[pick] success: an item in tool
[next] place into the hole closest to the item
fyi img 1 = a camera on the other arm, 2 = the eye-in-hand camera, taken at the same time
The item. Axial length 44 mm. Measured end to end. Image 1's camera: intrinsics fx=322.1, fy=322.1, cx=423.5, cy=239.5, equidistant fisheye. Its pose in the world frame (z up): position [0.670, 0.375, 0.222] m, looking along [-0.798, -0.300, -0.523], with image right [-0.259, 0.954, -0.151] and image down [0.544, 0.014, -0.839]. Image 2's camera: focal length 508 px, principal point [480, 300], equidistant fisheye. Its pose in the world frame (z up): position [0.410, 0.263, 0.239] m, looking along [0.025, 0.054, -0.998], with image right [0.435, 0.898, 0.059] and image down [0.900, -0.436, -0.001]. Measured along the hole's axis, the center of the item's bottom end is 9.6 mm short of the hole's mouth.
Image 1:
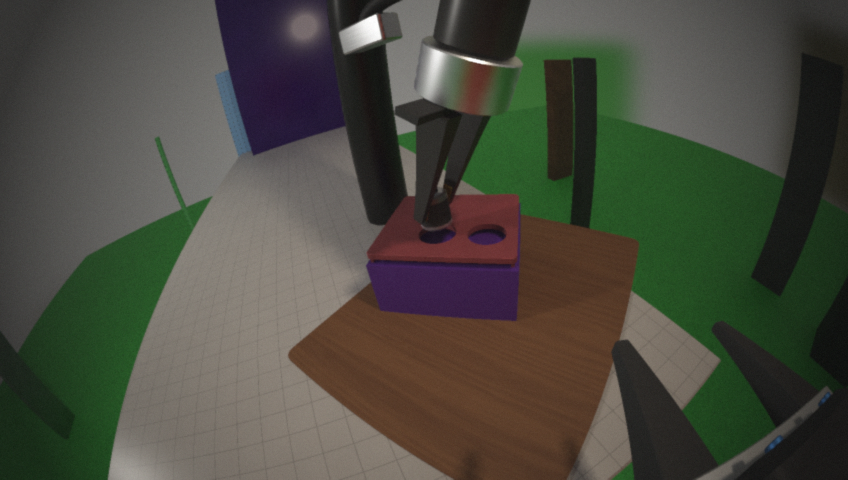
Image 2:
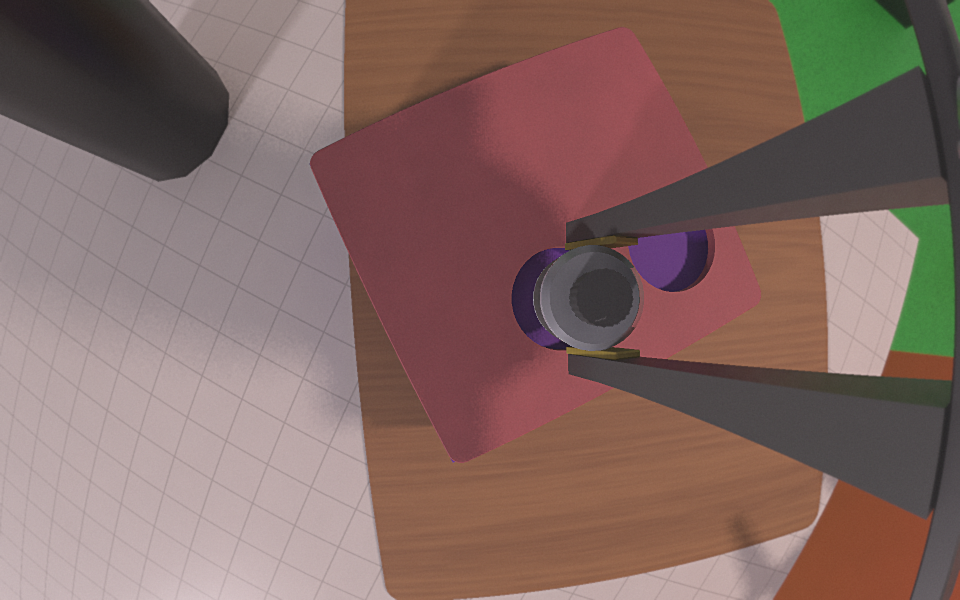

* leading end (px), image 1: [437, 224]
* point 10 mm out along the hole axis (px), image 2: [570, 298]
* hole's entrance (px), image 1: [437, 233]
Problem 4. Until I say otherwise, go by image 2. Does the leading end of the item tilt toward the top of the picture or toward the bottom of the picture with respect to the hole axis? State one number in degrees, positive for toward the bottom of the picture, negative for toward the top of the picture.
0
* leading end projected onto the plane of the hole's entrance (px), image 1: [438, 233]
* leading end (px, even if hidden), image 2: [575, 298]
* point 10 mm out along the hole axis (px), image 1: [435, 223]
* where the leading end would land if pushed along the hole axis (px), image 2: [568, 298]
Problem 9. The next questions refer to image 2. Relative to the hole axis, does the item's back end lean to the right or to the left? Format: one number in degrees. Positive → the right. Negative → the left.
-5
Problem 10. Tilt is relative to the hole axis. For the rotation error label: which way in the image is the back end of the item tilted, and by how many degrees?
Left, 5°
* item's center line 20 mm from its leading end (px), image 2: [586, 298]
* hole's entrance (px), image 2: [563, 298]
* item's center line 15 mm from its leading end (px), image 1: [434, 209]
